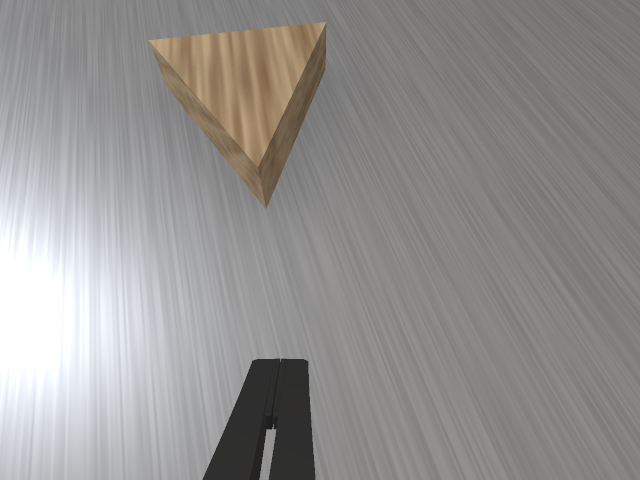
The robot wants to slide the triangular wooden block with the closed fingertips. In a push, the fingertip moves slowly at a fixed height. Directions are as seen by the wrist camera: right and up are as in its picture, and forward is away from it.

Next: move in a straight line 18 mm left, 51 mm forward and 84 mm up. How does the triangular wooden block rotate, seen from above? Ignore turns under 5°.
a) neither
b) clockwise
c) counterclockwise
a

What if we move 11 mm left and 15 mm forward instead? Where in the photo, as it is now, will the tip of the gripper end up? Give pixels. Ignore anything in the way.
[249, 348]
